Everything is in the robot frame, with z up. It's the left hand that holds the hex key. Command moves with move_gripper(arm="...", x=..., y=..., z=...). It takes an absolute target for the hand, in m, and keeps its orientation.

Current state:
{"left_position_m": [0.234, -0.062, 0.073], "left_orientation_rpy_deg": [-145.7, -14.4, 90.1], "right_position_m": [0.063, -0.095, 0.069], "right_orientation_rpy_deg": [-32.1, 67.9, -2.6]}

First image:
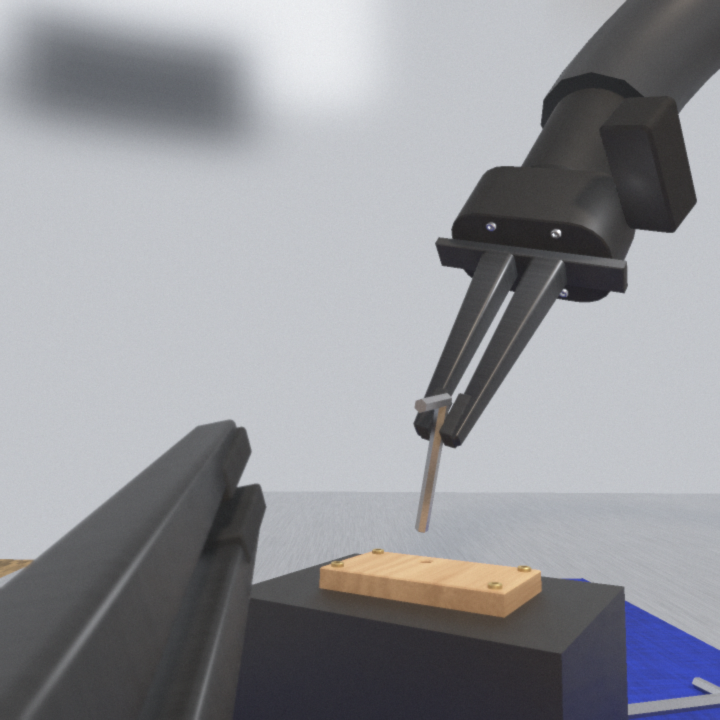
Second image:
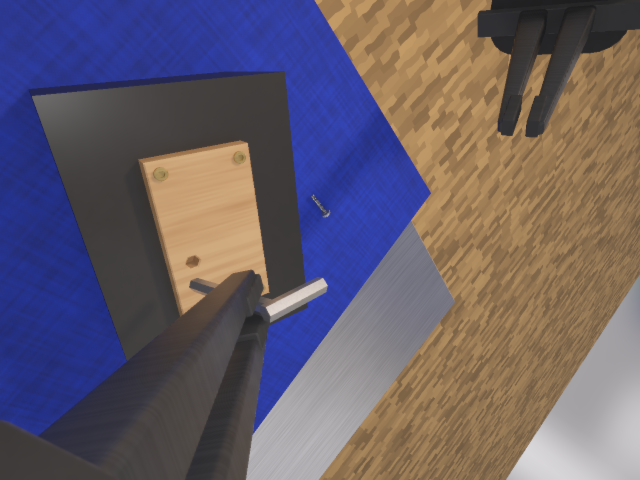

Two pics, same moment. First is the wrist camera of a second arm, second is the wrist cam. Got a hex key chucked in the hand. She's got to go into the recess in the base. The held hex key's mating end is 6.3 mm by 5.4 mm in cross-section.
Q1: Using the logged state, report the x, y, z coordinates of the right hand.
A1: [0.063, -0.095, 0.069]
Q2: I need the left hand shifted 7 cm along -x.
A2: move_gripper(arm="left", x=0.164, y=-0.062, z=0.073)
